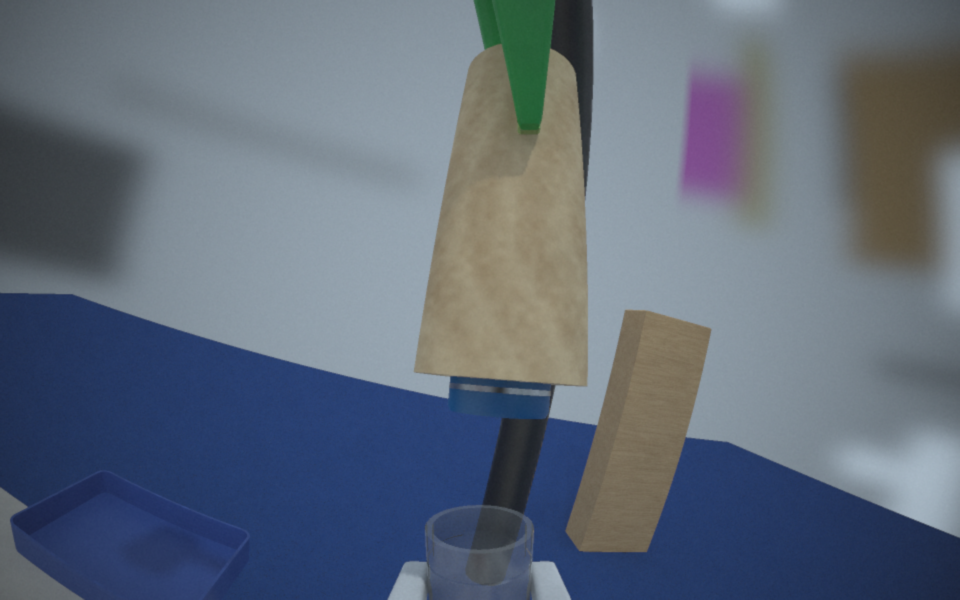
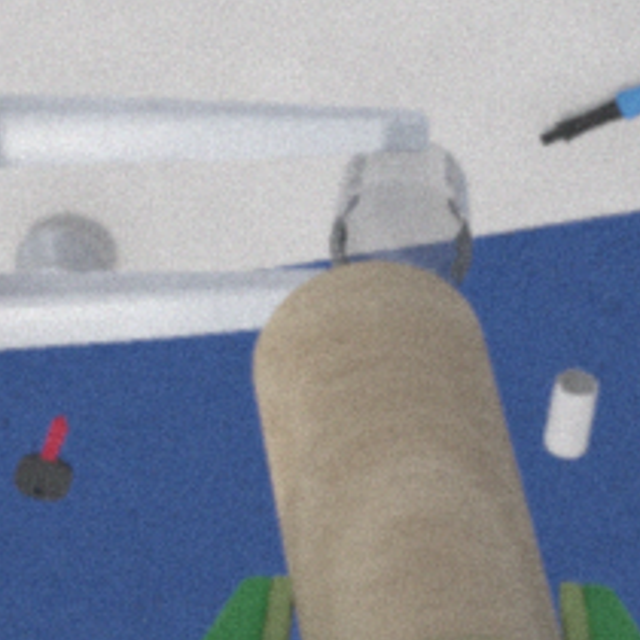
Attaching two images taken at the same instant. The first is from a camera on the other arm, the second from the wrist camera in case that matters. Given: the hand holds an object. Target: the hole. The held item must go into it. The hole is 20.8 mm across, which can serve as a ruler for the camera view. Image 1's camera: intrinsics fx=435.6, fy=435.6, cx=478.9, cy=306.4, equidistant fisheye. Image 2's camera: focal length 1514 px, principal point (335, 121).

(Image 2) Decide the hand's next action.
Tilt the object's tail end 9 degrees left and 4 degrees to the near side, pivoting on its tip. Move the object 4.6 mm right and 4.1 mm to the near side. Then guide it straight in.
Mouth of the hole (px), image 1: (479, 526)
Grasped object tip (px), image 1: (497, 414)
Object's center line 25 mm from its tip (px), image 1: (507, 288)
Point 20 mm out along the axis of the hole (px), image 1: (479, 442)
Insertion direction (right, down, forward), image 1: [0.00, 1.00, -0.03]
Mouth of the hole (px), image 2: (400, 247)
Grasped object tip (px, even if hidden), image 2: (364, 340)
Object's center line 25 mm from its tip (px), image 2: (385, 436)
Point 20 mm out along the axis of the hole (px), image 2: (398, 297)
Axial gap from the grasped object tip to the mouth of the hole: 27.2 mm
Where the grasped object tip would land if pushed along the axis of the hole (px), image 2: (371, 267)
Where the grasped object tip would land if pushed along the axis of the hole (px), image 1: (496, 537)

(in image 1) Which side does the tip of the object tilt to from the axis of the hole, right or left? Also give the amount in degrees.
5 degrees left

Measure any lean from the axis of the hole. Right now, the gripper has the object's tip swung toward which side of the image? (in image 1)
Left
